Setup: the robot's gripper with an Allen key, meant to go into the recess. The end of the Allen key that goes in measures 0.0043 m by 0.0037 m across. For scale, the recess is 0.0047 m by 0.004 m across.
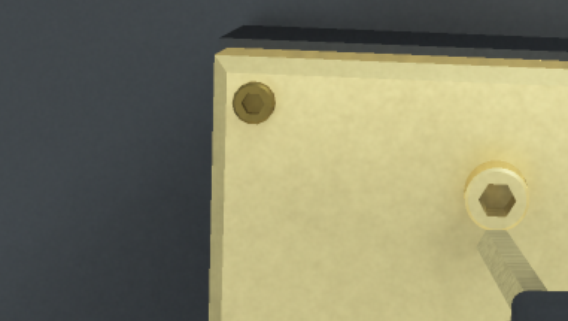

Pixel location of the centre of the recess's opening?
[497, 200]
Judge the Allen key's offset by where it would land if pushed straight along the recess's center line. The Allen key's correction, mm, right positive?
1 mm
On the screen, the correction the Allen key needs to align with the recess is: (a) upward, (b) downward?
(a) upward
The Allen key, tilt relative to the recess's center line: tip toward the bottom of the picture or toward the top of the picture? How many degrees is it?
0°
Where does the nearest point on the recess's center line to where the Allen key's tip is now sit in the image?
[503, 237]
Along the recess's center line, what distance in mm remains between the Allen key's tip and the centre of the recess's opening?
Unclear when looking along the axis: about 15 to 32 mm. A side view would settle it.
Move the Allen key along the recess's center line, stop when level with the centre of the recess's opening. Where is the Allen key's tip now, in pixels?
[489, 208]
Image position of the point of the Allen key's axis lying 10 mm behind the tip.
[510, 270]
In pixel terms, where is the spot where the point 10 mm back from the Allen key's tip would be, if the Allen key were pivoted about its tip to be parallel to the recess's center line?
[498, 270]
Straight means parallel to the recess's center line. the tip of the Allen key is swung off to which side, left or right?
left
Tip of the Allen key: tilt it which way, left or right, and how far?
7° to the right
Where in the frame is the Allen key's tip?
[495, 246]
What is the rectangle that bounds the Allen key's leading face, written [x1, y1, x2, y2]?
[476, 229, 514, 263]
